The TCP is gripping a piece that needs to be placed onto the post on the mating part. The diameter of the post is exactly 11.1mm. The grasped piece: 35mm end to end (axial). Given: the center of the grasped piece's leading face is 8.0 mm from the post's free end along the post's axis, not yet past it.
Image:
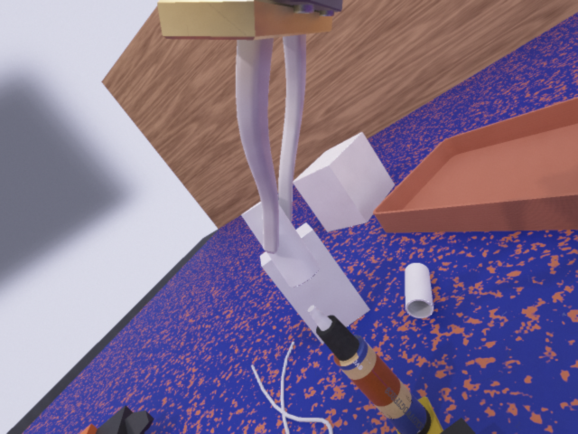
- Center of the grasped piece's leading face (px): (304, 276)
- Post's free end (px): (311, 308)
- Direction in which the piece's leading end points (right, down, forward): [0.55, 0.83, 0.10]
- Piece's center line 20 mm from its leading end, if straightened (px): (273, 240)
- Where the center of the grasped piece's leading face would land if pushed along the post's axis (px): (316, 289)

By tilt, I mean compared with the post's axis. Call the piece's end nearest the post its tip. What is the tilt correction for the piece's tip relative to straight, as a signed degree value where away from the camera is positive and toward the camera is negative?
+5°

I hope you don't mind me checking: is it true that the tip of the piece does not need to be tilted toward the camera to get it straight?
Yes

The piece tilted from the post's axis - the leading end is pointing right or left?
Left

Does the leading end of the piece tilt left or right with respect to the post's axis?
Left

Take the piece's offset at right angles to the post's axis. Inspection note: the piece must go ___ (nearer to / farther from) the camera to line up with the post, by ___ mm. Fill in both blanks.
Nearer to, 8.4 mm
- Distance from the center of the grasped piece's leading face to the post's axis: 1.07 cm
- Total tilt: 9 degrees
